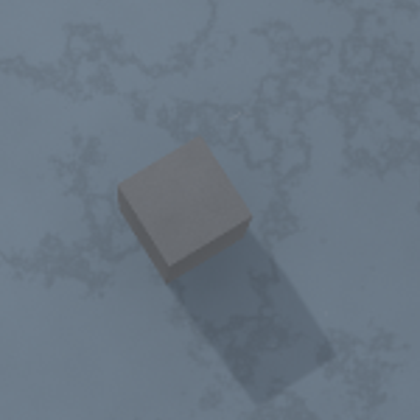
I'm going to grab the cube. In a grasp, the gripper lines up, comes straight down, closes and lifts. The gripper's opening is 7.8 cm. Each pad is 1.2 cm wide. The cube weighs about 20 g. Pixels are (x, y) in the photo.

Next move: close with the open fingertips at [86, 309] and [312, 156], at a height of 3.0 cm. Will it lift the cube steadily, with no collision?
No.
